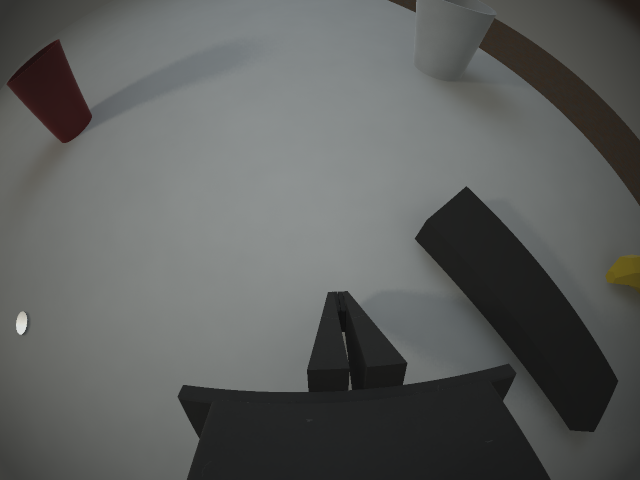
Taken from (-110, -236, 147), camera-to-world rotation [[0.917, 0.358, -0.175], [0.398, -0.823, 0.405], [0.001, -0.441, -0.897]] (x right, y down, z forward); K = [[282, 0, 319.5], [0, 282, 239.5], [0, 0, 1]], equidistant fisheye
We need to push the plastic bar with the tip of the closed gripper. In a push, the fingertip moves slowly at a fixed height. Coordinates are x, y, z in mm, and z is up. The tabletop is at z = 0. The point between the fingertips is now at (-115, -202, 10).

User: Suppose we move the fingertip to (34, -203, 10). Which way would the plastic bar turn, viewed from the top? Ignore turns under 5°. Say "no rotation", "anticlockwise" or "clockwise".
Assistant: anticlockwise
